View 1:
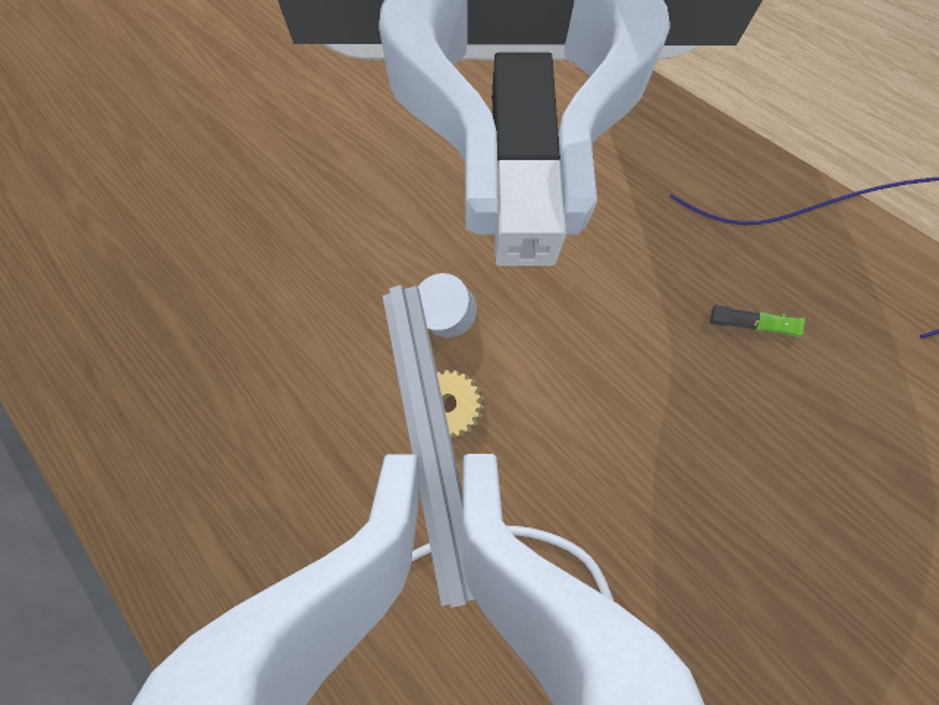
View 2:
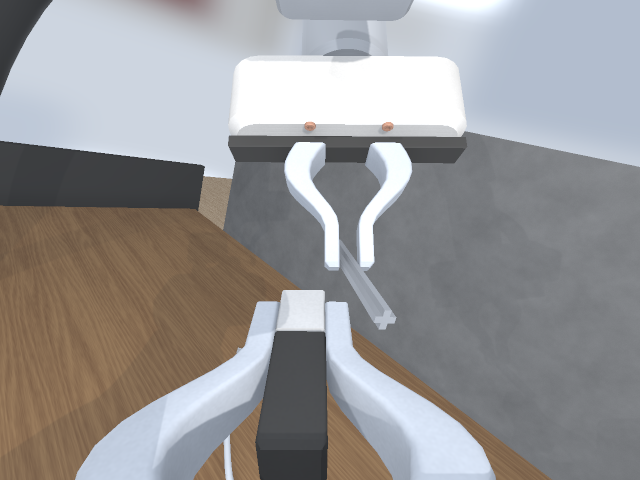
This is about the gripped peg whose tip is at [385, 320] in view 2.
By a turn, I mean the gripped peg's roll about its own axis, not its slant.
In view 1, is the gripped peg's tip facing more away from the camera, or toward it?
Away
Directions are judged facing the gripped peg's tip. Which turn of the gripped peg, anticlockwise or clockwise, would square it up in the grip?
Anticlockwise
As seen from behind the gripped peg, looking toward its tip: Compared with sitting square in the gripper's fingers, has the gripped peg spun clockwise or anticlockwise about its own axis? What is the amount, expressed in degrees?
Anticlockwise, 12°
